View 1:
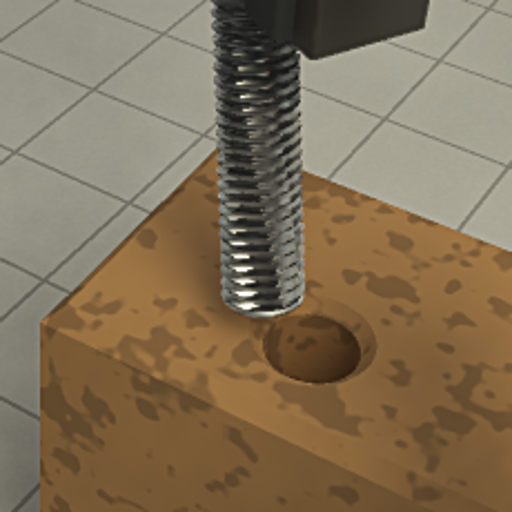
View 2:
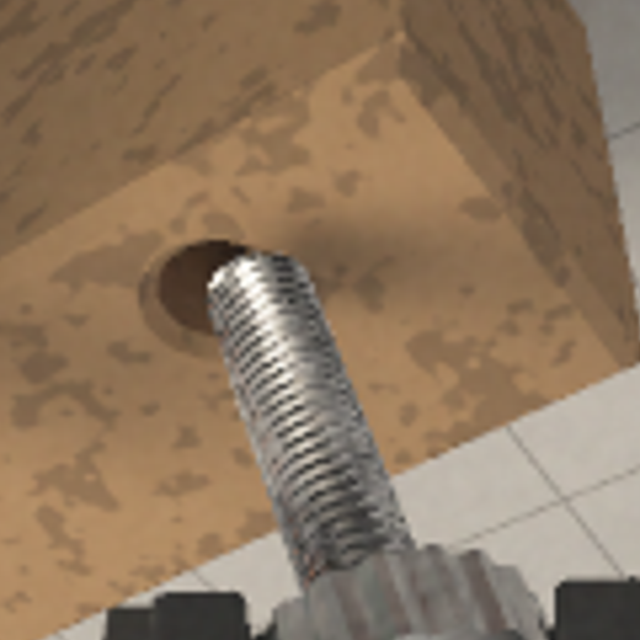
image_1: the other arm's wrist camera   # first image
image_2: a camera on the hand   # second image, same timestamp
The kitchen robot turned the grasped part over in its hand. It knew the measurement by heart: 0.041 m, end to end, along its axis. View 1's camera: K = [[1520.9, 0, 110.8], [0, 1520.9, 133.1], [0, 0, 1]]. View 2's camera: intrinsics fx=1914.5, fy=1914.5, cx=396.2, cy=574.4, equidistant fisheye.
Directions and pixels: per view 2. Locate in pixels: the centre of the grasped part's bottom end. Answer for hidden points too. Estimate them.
(257, 290)

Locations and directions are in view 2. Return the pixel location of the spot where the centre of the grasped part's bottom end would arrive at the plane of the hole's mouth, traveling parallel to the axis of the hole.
(258, 258)

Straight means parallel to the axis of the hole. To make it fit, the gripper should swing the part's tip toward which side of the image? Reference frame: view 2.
Right

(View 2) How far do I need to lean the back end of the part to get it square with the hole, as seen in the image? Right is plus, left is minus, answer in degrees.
-15°

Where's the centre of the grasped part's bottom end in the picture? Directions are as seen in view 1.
(263, 299)

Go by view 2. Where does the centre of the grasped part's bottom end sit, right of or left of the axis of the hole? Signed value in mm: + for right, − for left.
2.8

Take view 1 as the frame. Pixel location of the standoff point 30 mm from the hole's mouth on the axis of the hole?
(350, 80)

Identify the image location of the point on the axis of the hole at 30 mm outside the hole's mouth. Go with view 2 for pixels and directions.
(200, 602)

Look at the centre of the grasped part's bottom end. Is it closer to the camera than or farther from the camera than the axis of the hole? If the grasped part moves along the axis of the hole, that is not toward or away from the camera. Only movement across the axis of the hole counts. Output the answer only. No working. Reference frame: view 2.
closer

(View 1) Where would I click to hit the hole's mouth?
(313, 338)

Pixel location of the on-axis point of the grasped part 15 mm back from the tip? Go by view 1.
(259, 155)

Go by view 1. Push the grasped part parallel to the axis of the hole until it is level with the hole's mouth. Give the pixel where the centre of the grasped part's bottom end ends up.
(259, 328)

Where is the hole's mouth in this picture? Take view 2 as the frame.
(218, 300)

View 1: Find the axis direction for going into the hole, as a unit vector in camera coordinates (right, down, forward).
[-0.03, 0.81, 0.59]

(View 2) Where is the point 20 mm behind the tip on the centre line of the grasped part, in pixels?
(327, 483)
